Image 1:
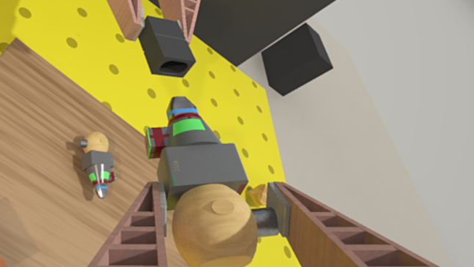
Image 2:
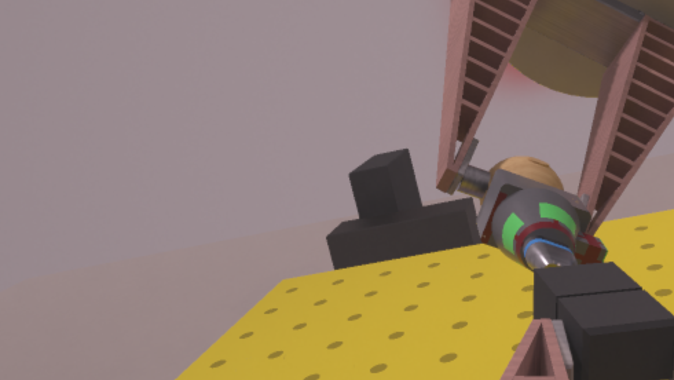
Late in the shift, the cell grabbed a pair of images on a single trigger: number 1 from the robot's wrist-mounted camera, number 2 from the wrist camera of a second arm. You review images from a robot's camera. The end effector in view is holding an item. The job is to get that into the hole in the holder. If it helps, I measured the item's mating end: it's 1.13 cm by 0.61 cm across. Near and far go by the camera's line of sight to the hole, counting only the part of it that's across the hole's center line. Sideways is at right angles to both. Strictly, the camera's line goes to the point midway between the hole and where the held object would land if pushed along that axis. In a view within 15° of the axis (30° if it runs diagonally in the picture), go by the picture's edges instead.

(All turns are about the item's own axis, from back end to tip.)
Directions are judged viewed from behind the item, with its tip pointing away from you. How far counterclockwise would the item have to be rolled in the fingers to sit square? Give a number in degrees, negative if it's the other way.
6
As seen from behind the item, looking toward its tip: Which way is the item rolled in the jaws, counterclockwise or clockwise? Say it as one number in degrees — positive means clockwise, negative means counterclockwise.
6
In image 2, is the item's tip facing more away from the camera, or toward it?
Toward
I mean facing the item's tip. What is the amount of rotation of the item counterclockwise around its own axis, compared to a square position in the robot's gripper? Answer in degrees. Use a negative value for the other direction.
6
